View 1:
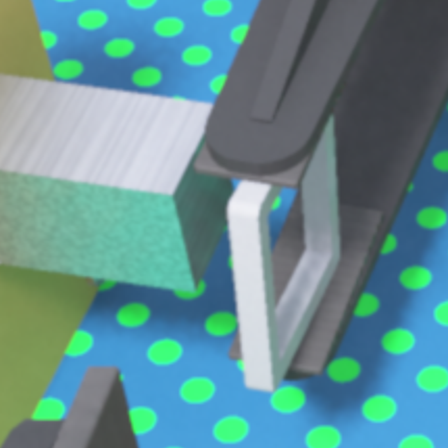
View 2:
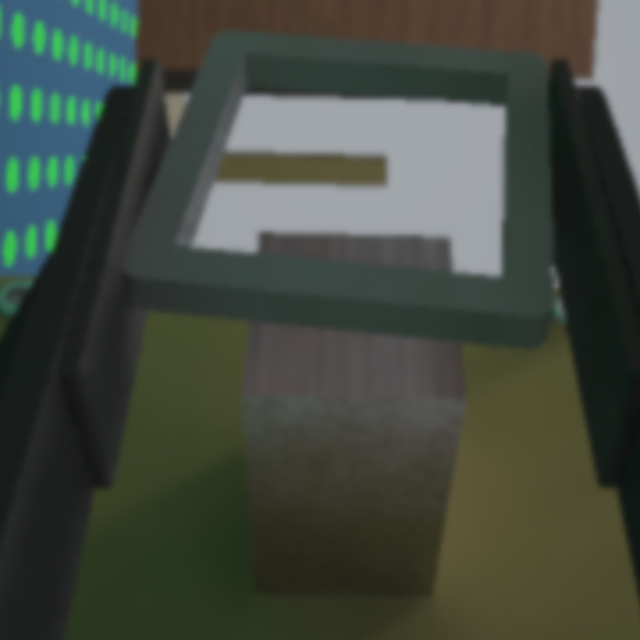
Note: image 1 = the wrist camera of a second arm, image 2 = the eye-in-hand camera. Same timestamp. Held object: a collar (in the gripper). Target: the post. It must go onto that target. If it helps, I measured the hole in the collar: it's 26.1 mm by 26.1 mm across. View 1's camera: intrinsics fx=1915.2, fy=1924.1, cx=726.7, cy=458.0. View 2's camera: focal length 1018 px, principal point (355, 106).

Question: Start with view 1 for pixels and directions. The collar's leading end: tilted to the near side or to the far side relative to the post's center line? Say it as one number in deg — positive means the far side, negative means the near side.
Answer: -1
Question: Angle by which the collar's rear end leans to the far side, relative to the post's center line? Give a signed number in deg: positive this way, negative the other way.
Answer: 1
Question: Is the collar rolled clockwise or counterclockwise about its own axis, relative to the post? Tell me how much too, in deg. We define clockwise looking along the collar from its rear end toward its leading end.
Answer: clockwise, 7 degrees
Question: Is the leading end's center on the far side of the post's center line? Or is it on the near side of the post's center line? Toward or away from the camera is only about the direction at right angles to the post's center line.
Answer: near side
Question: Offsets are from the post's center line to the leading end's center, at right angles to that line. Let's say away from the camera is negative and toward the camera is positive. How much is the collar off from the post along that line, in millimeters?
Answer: +3 mm
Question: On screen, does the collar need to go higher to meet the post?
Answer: Yes
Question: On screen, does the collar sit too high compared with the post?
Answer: No
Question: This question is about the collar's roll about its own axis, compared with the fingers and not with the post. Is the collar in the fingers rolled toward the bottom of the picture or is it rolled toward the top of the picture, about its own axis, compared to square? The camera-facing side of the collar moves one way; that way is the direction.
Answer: up
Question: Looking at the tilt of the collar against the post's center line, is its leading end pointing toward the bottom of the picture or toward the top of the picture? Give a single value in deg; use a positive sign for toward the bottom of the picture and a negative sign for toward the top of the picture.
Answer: -1
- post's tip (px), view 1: (206, 199)
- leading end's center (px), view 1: (274, 232)
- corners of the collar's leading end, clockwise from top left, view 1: (302, 72), (314, 254), (245, 392), (226, 205)
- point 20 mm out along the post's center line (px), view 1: (337, 218)
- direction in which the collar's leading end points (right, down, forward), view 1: [-0.98, -0.17, 0.04]
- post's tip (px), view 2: (354, 309)
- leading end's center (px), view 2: (358, 185)
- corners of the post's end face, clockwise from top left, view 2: (258, 231), (450, 236), (466, 399), (242, 394)
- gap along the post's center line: 12 mm
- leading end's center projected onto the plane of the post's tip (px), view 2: (353, 272)
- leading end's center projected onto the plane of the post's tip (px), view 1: (196, 220)
